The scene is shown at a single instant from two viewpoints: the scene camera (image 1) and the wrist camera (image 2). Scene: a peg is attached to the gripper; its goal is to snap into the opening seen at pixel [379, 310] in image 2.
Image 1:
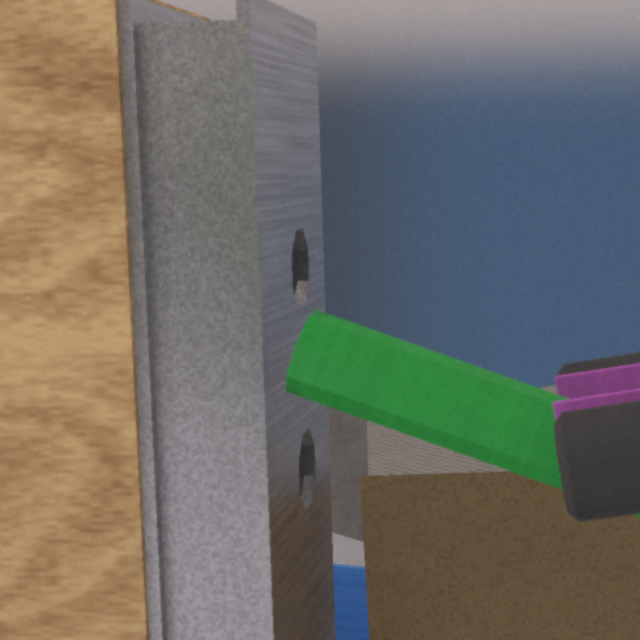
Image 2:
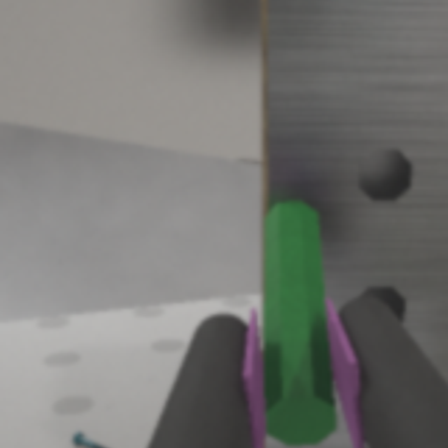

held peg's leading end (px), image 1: (301, 350)
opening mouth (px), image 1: (307, 468)
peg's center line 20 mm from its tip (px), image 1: (433, 397)
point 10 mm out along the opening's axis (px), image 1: (369, 468)
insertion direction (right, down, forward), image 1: [-0.99, 0.01, 0.10]
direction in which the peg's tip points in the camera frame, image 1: [-0.94, -0.33, 0.05]
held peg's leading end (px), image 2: (291, 224)
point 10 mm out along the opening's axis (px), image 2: (385, 326)
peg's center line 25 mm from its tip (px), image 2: (295, 296)
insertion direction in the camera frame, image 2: [-0.06, -0.26, 0.96]
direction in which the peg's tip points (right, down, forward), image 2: [-0.05, -0.57, 0.82]
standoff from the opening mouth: 4.2 mm
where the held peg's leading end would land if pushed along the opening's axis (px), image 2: (291, 219)
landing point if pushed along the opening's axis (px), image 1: (272, 350)
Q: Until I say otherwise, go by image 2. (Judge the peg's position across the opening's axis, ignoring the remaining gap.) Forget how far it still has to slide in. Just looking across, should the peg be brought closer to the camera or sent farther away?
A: farther away
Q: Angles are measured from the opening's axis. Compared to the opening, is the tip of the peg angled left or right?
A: Right.
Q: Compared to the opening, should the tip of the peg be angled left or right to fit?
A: Left.
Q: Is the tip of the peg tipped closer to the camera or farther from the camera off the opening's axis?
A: closer
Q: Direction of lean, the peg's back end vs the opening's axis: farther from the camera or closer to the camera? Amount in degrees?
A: 19° farther
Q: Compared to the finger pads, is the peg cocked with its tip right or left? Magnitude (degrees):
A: 3° right
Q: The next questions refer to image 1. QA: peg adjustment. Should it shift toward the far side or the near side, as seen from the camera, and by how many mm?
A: Far side, 24.3 mm
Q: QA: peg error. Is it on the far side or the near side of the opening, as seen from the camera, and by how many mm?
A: Near side, 24.3 mm
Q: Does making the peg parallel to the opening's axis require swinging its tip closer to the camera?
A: no
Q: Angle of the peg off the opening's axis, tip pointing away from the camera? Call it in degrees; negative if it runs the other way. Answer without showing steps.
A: -4
